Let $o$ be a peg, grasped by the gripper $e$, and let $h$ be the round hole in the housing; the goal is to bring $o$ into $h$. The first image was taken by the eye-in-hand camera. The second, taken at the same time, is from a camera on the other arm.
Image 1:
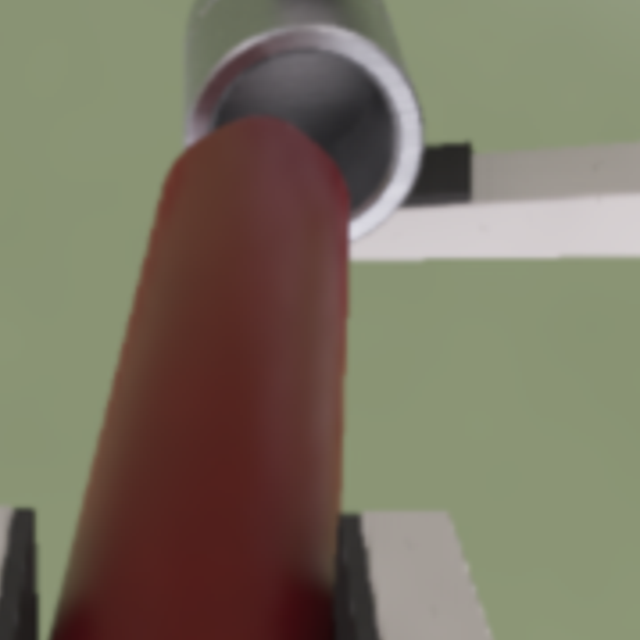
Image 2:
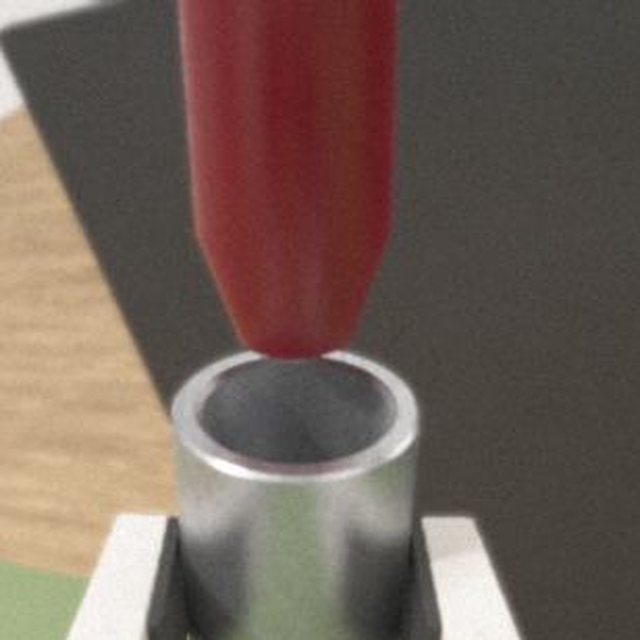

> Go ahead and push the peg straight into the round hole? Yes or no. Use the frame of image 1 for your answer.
No. Tilt the peg's back end 5° to the right, pivoting on its tip. Shift the peg 4.2 mm to the right. Then slide it straight in.
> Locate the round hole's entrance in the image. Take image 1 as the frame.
(304, 144)
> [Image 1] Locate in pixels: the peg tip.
(260, 168)
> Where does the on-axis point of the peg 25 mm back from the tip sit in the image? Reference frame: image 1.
(243, 292)
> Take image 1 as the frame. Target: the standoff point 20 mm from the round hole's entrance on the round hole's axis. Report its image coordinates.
(317, 227)
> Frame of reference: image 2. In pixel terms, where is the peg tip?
(296, 335)
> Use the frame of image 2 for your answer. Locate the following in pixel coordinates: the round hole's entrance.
(295, 405)
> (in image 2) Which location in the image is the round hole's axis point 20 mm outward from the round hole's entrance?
(297, 186)
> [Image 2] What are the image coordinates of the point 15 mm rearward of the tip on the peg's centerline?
(291, 166)
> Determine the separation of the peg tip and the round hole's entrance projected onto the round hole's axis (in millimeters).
4.7
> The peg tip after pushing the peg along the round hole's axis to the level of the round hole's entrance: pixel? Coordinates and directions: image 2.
(295, 380)
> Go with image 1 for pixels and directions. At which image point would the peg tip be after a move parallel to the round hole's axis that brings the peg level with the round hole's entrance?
(258, 150)
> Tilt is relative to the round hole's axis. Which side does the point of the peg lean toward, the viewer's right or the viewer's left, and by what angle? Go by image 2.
The viewer's right, 2°
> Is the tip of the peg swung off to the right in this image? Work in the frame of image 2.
Yes.
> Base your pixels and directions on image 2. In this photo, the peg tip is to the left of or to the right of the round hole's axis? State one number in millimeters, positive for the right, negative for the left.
0.0
